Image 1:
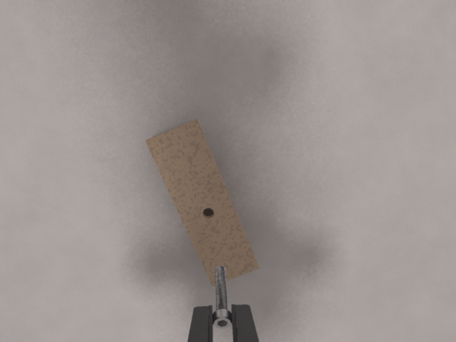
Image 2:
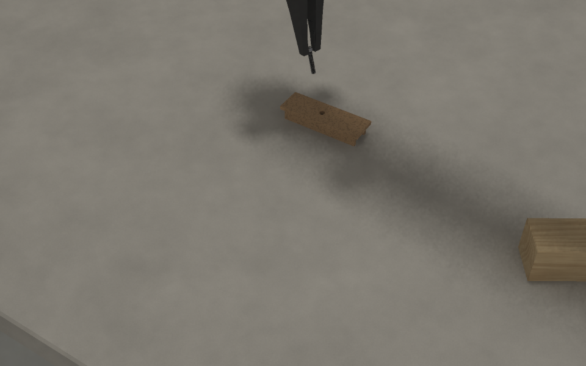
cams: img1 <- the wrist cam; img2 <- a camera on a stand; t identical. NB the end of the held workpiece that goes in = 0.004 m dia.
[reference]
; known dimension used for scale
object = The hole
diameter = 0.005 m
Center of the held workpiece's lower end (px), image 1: (220, 268)
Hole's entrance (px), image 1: (208, 213)
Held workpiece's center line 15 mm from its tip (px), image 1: (221, 302)
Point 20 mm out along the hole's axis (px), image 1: (208, 231)
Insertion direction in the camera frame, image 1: [-0.05, -0.25, 0.97]
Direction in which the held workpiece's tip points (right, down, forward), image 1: [-0.04, -0.53, 0.85]
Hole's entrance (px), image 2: (321, 112)
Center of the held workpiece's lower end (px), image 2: (313, 73)
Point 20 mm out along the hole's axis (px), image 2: (322, 93)
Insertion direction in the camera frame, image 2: [0.00, 0.72, 0.69]
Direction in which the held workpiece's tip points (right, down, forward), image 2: [0.18, 0.86, 0.48]
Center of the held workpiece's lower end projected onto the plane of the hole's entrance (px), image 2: (313, 110)
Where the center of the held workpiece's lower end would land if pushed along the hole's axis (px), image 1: (217, 227)
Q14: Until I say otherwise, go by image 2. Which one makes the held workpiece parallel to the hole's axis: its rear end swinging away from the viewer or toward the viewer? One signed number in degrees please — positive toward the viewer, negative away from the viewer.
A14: +14
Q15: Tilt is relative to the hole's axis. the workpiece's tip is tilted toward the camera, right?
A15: yes
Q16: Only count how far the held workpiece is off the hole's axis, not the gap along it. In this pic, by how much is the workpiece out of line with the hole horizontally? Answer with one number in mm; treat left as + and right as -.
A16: +7.6 mm
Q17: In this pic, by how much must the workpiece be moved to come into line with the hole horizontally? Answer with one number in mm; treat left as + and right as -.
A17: -7.6 mm
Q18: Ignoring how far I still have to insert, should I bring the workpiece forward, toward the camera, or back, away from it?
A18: I should bring it forward.
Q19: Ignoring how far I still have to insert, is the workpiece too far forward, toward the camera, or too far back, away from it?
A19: It's too far back.
